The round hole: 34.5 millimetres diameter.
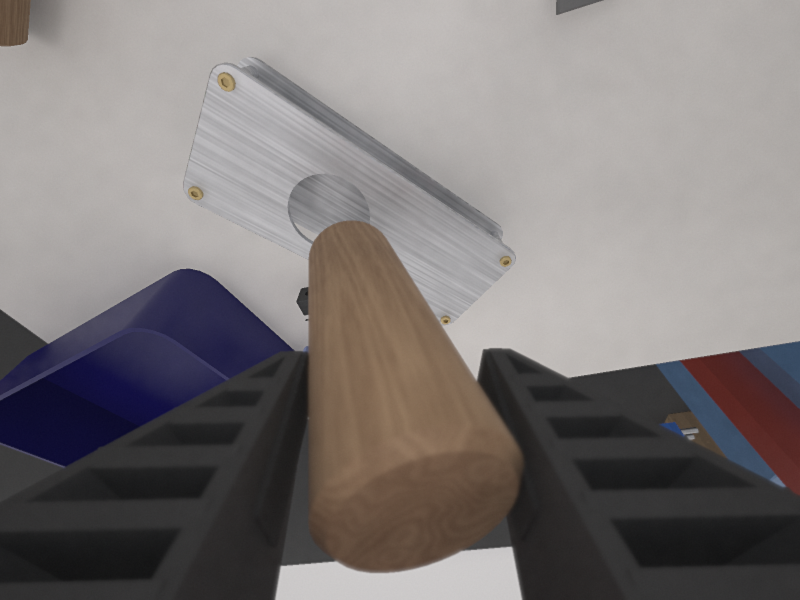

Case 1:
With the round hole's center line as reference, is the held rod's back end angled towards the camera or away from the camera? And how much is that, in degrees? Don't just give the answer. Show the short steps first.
Tip at (351, 259)
50 mm back along its center line: (375, 340)
If it were straight, that would be at (329, 373)
The difference has a component of 34.8 px towards the camera
At about 2.86 px/mm, that's 34.8 / 2.86 = 12.2 mm
Its back end leans asin(12.2 / 50) = 14° that way, so its tip points away from the camera
So: 14° towards
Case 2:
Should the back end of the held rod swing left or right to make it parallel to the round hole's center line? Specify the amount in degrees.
9° left
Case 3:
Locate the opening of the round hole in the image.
(329, 214)
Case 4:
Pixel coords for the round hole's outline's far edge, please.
(321, 248)
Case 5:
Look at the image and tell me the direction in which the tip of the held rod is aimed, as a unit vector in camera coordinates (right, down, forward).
[-0.23, -0.47, 0.85]
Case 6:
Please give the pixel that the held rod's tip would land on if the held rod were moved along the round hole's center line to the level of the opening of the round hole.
(358, 219)
